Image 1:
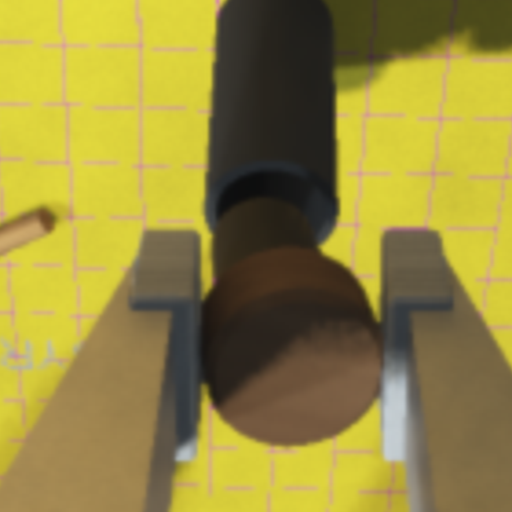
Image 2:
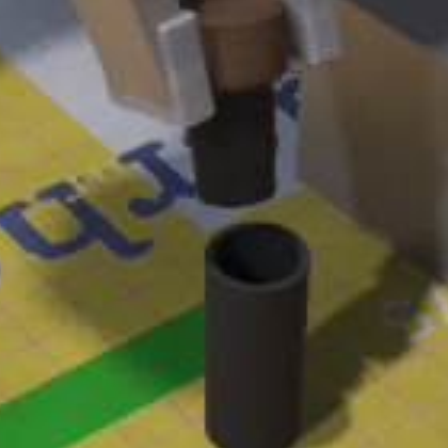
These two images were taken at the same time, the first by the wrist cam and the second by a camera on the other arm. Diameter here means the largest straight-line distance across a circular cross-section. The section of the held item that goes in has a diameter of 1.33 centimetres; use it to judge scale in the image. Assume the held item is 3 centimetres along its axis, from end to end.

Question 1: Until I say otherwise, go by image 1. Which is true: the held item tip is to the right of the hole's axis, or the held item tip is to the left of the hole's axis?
Left
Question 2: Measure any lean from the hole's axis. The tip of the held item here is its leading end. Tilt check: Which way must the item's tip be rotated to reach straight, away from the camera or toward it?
The tip must be rotated 17° toward the camera.
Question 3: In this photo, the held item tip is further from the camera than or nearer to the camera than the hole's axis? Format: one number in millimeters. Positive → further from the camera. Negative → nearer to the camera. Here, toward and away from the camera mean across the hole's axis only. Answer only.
-4.2
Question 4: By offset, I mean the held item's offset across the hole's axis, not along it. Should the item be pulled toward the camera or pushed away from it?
pushed
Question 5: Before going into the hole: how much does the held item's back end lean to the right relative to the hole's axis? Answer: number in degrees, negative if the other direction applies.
+8
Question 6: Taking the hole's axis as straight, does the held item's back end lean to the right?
Yes
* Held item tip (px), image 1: (262, 245)
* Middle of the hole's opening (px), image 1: (271, 212)
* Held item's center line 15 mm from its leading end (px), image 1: (279, 306)
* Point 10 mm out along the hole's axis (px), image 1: (270, 269)
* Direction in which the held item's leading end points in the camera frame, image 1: [-0.13, -0.34, 0.93]
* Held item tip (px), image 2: (236, 193)
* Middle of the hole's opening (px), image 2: (257, 255)
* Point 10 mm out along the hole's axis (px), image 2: (258, 206)
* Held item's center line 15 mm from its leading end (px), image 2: (229, 98)
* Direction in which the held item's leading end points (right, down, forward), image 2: [0.06, 0.89, 0.44]
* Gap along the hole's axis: 10.4 mm
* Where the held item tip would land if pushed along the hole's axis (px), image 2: (235, 244)
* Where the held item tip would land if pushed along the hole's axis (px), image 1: (263, 186)
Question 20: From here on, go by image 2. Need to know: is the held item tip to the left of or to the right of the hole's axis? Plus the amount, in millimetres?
3.4 mm left
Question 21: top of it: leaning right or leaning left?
left
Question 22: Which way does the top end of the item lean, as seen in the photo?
Left
